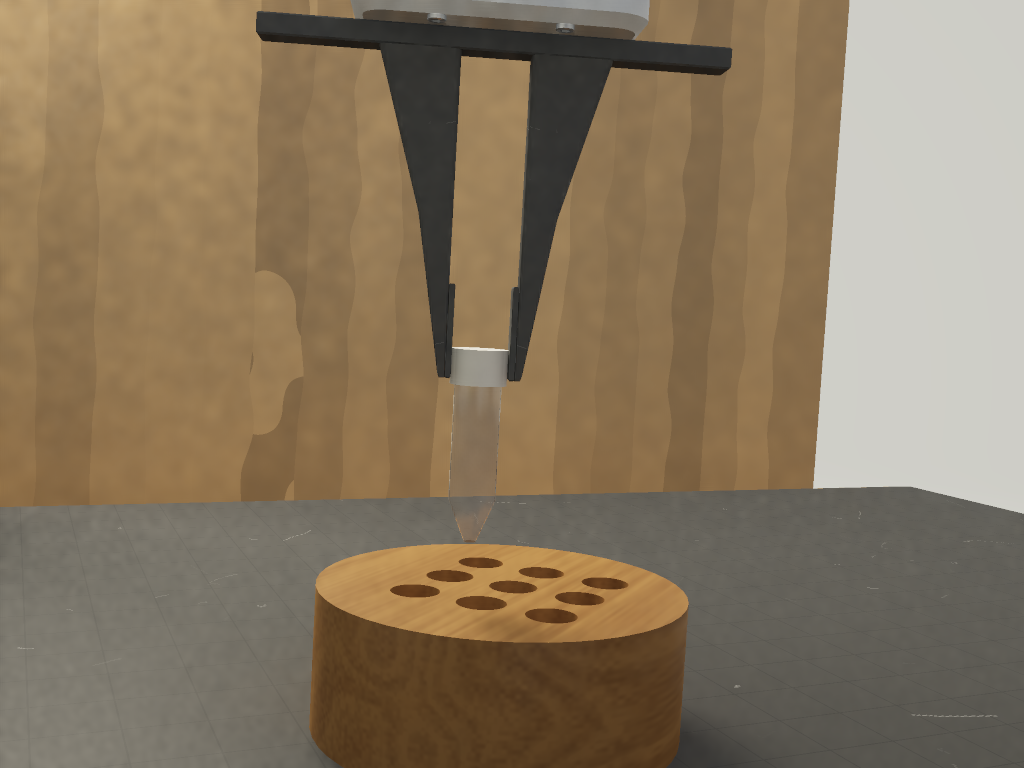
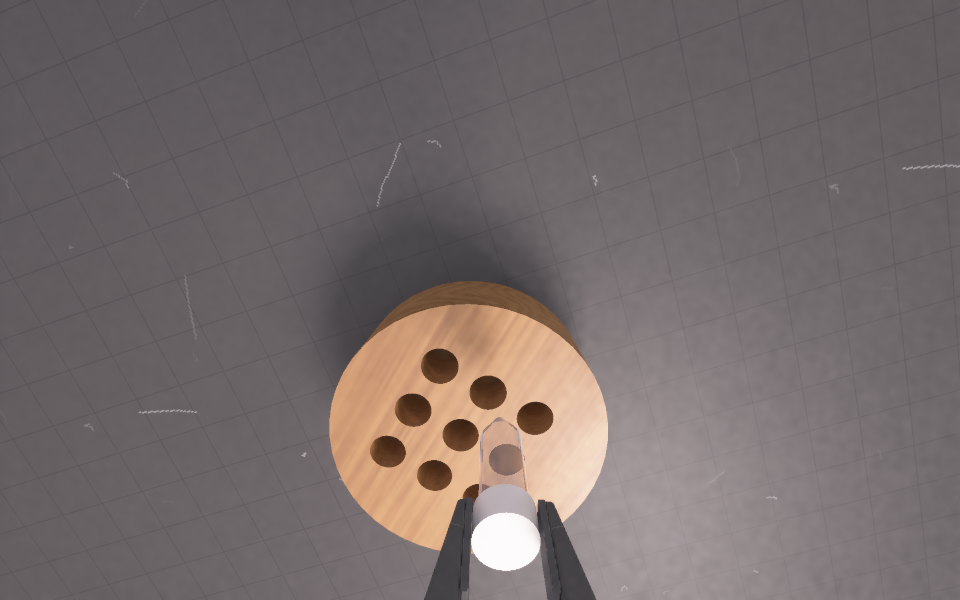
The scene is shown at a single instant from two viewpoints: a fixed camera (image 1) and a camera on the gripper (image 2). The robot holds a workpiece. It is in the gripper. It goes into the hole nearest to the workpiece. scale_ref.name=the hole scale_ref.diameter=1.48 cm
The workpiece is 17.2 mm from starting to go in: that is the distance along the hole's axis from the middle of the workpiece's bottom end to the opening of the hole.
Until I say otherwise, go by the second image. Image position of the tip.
(499, 421)
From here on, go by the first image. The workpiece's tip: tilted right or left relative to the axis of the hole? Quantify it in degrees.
0.0 deg
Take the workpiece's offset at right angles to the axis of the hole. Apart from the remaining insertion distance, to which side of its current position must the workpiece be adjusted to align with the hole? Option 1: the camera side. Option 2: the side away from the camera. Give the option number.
1
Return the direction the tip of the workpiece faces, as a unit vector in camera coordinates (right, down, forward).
[-0.06, 1.00, 0.07]
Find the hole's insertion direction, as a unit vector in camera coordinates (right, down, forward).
[-0.06, 1.00, 0.07]
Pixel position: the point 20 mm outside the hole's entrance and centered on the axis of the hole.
(485, 534)
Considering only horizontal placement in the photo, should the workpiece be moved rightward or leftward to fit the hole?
It should be moved rightward.
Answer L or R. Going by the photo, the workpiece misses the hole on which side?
L
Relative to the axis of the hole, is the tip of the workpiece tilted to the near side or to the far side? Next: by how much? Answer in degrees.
0.0 deg
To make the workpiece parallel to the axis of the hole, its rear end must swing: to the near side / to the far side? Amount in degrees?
0.0 deg
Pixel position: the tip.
(469, 541)
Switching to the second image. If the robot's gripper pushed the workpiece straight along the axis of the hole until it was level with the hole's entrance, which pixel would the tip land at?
(498, 398)
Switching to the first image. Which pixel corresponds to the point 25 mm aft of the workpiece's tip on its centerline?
(474, 455)
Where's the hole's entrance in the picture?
(481, 602)
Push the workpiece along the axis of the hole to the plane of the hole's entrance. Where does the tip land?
(466, 600)
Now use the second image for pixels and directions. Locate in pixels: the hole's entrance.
(488, 392)
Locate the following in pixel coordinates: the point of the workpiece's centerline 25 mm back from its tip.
(502, 463)
